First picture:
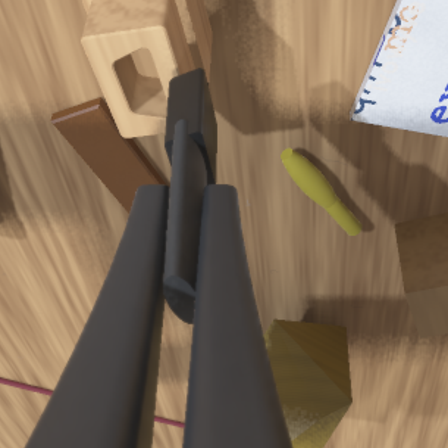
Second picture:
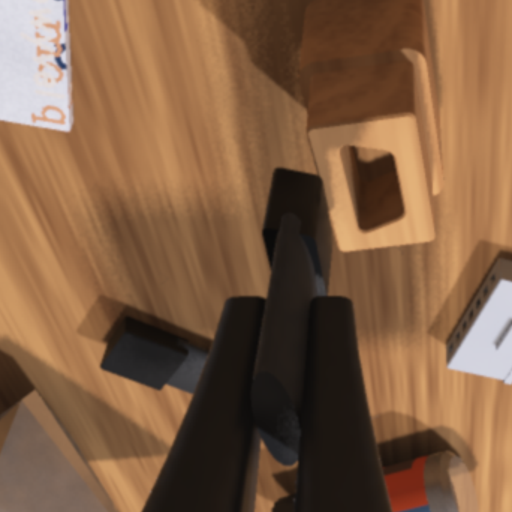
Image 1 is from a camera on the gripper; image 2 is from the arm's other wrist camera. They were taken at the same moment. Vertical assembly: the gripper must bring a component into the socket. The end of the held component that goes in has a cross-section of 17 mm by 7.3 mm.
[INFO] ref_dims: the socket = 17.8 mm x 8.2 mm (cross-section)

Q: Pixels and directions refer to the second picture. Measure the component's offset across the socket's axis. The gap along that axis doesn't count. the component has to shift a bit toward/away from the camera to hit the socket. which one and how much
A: toward, 1 mm
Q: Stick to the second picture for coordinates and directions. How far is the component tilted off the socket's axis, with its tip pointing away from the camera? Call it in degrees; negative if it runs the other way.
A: 6.5
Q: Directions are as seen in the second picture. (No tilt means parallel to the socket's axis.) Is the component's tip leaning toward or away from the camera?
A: It's leaning away from the camera.
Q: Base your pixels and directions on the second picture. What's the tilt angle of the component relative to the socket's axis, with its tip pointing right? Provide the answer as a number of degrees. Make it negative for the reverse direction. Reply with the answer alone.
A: 1.4
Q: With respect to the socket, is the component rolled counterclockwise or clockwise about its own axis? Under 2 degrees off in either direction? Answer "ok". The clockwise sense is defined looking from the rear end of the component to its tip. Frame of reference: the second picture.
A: Clockwise
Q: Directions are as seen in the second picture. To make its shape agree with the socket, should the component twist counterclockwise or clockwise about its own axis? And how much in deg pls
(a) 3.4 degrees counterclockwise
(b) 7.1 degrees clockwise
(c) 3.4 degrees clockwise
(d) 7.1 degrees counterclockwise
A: a
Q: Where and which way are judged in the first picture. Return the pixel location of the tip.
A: (193, 99)
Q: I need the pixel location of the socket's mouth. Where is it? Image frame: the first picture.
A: (141, 87)
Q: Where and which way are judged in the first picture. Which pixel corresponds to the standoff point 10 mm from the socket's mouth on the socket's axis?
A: (135, 121)
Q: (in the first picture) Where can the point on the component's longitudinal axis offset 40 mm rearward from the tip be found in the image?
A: (184, 277)
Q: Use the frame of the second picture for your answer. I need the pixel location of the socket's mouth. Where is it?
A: (374, 188)
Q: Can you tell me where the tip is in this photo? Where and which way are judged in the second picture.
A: (305, 209)
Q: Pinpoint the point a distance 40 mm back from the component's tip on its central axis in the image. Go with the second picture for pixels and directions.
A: (280, 395)
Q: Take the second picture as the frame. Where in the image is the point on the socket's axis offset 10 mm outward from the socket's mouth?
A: (373, 232)
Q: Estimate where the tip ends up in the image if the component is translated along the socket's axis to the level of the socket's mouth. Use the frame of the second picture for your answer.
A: (307, 191)
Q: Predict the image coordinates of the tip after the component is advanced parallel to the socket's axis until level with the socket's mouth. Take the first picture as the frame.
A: (194, 85)
